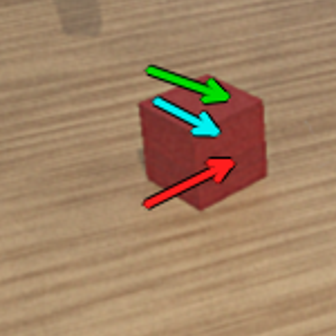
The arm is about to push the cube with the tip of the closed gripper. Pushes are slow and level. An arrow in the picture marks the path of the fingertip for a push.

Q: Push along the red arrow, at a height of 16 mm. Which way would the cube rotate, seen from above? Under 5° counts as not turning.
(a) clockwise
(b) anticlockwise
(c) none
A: b
